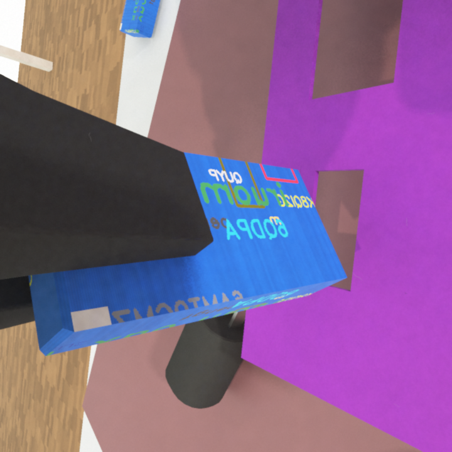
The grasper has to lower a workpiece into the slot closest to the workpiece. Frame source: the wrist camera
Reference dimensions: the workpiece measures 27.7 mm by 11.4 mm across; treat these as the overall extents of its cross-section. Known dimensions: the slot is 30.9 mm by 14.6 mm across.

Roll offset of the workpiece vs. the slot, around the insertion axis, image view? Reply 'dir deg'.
ccw 32.5

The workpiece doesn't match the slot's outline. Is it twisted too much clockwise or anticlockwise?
anticlockwise

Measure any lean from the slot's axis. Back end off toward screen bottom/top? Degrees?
Toward screen bottom, 3.9°

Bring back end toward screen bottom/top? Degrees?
Toward screen top, 3.9°

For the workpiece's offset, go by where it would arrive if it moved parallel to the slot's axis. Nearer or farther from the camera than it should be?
nearer

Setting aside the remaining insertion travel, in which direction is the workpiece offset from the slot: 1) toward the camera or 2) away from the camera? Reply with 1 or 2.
1

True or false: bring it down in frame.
False

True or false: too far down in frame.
True
